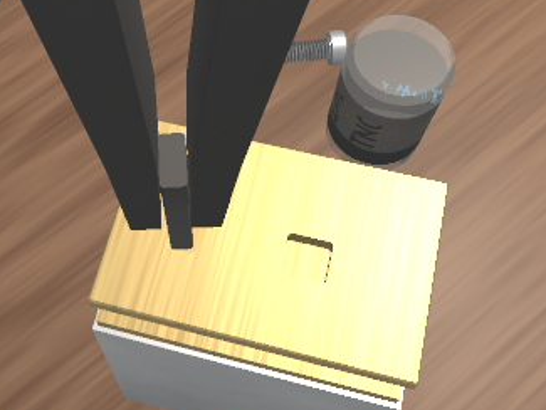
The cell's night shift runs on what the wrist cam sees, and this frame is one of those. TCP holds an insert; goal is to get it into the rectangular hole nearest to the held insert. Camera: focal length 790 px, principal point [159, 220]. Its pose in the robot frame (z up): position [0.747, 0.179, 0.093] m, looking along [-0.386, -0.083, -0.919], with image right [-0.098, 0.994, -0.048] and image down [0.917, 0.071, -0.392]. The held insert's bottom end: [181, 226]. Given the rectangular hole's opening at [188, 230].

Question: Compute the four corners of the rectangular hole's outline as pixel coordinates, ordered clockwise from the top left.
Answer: [183, 207], [205, 212], [194, 254], [171, 248]

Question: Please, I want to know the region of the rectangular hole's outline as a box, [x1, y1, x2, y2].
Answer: [171, 207, 205, 254]

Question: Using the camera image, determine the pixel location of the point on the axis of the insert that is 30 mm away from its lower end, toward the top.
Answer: [172, 160]

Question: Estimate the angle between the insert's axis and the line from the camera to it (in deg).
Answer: 19°

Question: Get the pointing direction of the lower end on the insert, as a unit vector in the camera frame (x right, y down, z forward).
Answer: [0.07, 0.34, 0.94]

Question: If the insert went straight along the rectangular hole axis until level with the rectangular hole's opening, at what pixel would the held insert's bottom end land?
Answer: [182, 252]

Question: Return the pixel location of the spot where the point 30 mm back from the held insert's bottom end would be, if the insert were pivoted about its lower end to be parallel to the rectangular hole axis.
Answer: [176, 150]

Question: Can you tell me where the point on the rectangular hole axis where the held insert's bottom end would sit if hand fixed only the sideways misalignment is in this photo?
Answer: [187, 202]

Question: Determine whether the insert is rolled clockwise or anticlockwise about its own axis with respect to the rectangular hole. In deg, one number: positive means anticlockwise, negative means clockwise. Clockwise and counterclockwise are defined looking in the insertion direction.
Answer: 17

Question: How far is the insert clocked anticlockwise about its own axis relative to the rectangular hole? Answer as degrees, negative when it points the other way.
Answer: 17

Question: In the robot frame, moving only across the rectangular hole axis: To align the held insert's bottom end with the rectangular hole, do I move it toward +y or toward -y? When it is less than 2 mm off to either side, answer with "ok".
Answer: ok

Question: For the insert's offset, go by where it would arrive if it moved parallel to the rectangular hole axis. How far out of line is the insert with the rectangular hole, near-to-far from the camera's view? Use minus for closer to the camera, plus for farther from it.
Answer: -5 mm

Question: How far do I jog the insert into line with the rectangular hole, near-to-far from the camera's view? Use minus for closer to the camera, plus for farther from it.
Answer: +5 mm

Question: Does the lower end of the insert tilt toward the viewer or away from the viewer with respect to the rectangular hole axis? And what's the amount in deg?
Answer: Away, 3°

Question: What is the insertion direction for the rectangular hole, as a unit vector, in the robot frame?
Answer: [0.00, 0.00, -1.00]

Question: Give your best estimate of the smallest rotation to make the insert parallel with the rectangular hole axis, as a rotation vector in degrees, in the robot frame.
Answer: [-1, -3, 0]

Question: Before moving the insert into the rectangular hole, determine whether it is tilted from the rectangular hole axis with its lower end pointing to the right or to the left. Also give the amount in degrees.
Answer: Right, 1°

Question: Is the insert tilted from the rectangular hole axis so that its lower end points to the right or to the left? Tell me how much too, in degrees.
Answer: Right, 1°
